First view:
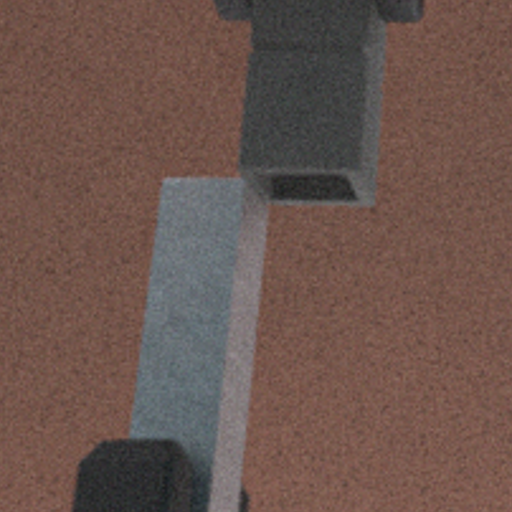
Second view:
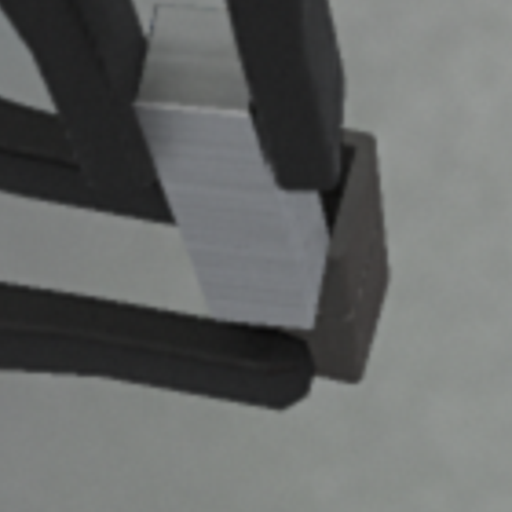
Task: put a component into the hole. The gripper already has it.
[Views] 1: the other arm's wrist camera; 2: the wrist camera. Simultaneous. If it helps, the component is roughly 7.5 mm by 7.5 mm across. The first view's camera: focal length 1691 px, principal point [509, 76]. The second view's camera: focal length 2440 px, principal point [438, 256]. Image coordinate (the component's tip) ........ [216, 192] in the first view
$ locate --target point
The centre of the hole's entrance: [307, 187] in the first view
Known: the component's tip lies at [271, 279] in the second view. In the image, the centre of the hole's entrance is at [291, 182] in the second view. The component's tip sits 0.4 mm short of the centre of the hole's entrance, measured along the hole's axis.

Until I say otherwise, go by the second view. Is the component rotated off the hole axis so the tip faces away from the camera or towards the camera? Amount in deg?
1.3 degrees towards
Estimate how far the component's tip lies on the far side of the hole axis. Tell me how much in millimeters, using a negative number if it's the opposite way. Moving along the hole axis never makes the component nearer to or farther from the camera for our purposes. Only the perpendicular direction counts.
-8
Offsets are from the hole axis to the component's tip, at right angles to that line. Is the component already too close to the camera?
Yes
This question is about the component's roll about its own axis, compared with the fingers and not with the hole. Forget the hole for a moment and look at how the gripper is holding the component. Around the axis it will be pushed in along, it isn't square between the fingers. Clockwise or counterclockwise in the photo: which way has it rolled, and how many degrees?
clockwise, 5.5 degrees
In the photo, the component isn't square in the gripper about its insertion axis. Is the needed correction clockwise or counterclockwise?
Counterclockwise
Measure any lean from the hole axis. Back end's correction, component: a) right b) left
a
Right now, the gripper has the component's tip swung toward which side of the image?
Right
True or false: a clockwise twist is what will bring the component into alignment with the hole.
True
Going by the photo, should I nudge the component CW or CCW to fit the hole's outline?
Nudge it 5.1° CW.
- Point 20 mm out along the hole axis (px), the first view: [288, 415]
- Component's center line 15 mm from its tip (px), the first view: [197, 357]
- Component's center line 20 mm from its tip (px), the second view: [231, 150]
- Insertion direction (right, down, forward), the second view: [0.02, 0.43, 0.90]
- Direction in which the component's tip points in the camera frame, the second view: [0.07, 0.44, 0.90]
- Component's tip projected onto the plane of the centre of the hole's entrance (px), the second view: [272, 281]
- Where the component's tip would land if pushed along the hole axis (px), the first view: [217, 188]
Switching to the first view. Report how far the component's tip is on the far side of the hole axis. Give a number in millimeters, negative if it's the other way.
3
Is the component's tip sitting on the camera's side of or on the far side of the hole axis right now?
Far side
